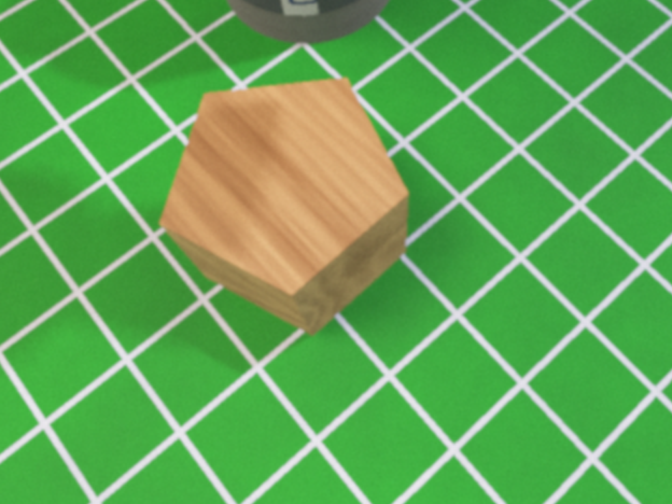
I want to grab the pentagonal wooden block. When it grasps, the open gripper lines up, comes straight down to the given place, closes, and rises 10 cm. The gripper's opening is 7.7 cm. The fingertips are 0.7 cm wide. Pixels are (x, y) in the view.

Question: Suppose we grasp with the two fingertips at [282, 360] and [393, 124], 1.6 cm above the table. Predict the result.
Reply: It's held firmly, and lifts cleanly.
